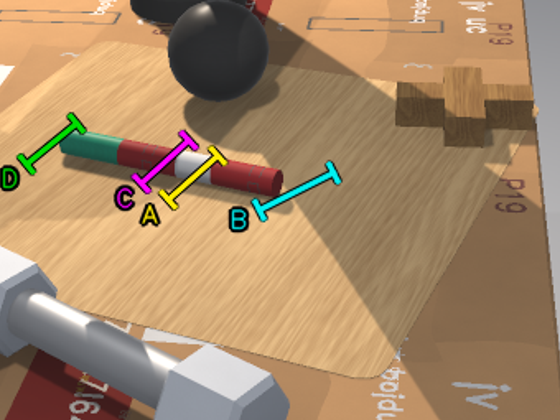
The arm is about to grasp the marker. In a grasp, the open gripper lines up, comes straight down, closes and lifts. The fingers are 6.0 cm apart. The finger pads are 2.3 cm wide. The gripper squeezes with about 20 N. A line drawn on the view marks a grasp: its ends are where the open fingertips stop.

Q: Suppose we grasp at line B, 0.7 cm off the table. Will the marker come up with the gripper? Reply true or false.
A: false
